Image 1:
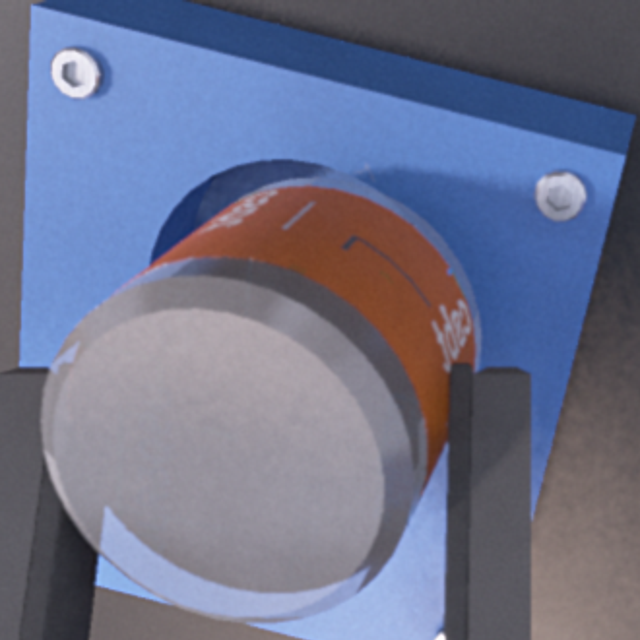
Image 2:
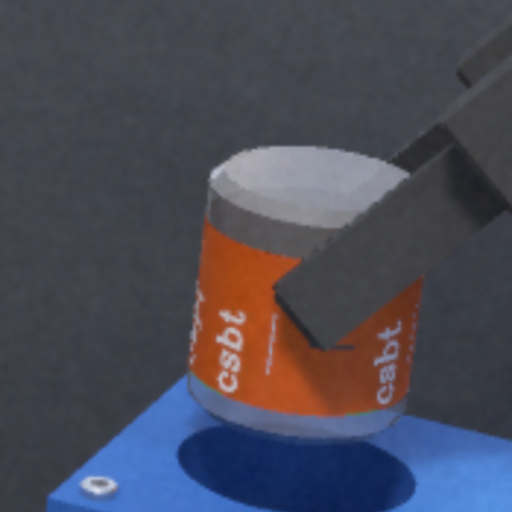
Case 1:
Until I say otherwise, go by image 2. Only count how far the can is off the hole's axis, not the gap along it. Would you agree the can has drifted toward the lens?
No
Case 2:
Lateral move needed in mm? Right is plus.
1.7 mm
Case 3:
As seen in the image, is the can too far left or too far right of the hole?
Too far left
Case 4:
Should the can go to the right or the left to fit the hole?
It should go to the right.
